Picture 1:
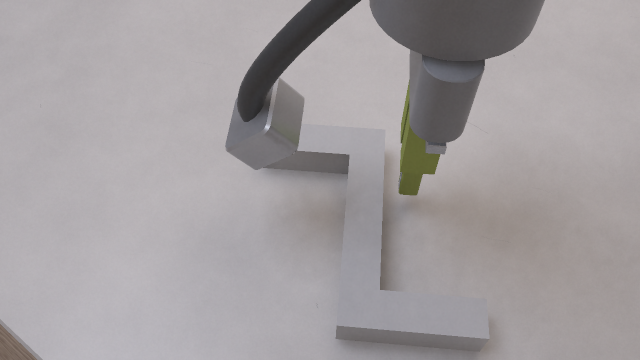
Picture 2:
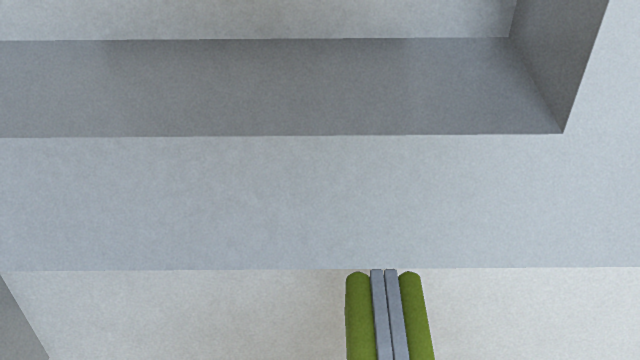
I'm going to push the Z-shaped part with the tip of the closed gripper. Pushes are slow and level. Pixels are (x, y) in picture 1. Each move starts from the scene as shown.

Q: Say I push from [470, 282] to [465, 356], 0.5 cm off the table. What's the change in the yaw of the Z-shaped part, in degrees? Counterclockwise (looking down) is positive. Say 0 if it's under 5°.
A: -14

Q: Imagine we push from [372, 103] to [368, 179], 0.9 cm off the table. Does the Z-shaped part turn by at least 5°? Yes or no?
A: No

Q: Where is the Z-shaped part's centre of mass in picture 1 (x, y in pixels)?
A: [362, 226]
